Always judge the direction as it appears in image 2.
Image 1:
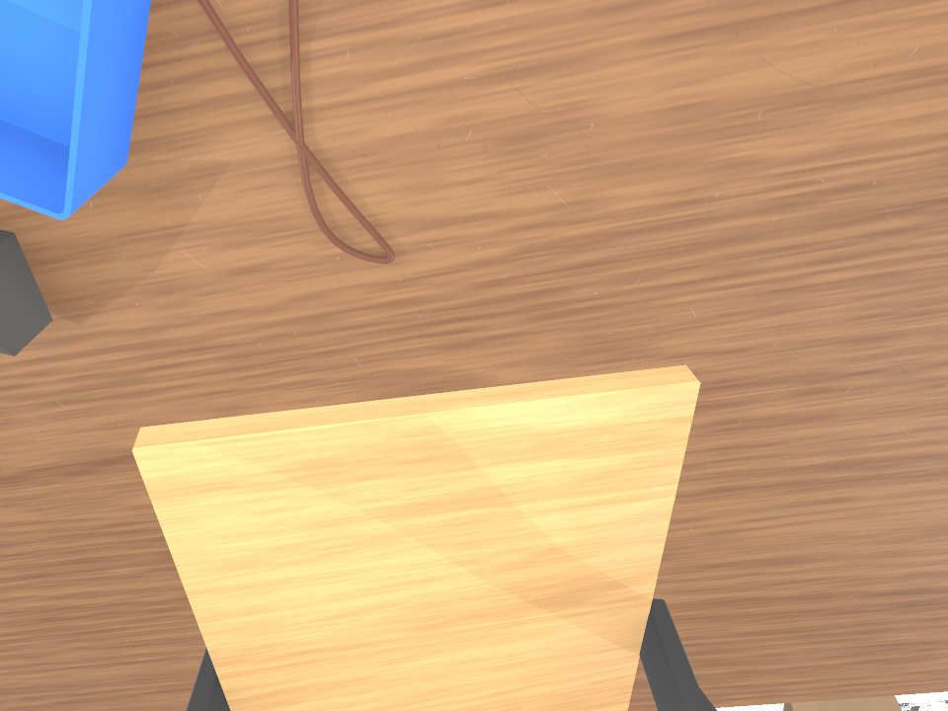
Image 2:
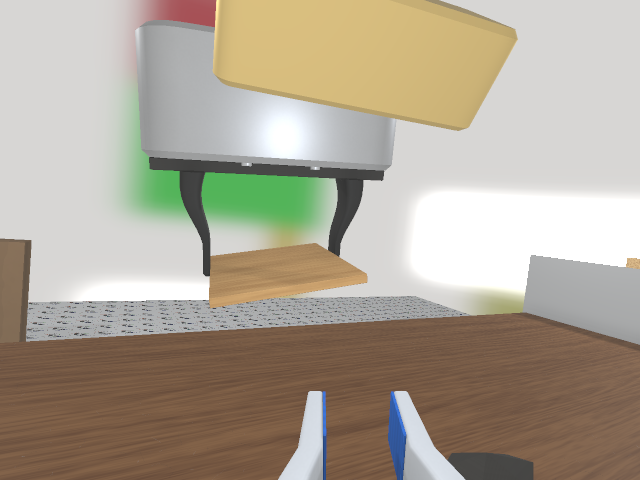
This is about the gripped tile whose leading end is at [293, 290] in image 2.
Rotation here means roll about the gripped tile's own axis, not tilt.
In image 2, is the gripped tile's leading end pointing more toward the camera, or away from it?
Toward
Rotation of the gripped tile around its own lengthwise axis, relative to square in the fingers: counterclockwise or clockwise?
Counterclockwise
